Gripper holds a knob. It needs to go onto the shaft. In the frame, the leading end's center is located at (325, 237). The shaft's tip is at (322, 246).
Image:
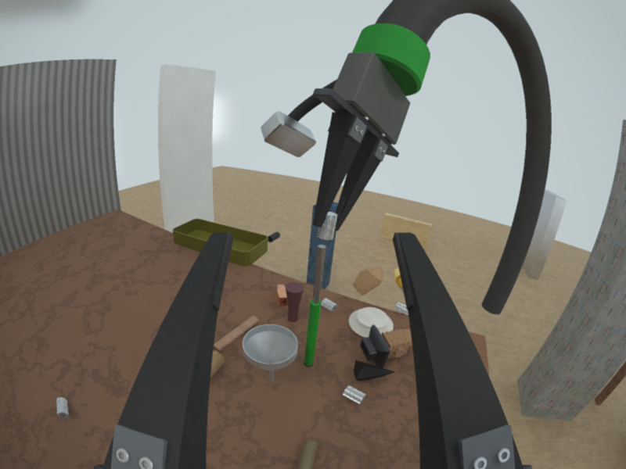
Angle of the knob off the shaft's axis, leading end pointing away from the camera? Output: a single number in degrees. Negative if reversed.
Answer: -5
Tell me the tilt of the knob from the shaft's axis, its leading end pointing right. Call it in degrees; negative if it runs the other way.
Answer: -4
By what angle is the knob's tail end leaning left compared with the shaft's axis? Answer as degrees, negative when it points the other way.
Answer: -4
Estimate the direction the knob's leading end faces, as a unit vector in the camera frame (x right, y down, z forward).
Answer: [-0.16, 0.93, 0.32]
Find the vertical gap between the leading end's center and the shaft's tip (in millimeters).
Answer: 10.0 mm
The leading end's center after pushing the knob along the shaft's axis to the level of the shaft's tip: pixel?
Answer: (323, 247)
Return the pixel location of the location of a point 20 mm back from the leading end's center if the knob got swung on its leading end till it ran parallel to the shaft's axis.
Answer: (327, 216)
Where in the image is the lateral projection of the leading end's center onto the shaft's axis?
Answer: (323, 236)
